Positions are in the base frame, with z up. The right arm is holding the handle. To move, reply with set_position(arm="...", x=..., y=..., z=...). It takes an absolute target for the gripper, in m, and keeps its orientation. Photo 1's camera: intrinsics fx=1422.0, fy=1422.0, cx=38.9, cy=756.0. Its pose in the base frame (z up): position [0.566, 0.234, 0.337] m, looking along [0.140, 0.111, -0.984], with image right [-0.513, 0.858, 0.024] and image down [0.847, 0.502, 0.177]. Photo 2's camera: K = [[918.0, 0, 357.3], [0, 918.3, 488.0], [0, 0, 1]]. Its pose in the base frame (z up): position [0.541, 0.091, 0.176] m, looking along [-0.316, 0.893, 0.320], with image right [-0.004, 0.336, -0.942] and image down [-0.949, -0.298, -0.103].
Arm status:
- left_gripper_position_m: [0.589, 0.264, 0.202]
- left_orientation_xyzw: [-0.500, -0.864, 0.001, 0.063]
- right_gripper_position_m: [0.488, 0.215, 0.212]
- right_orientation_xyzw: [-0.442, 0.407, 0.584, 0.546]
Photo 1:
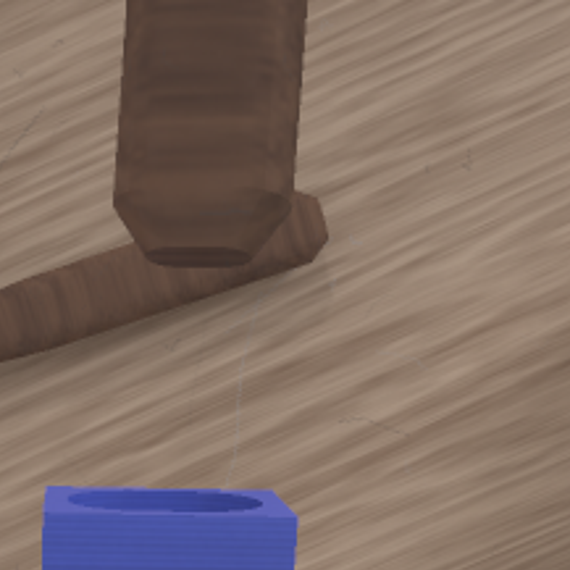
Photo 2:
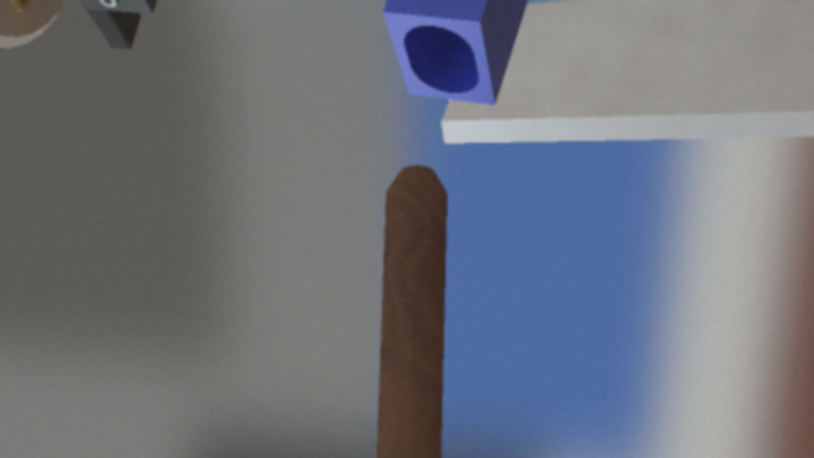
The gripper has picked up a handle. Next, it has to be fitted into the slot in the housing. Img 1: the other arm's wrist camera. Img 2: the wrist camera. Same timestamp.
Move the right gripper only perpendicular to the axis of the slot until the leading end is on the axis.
set_position(arm="right", x=0.489, y=0.213, z=0.213)
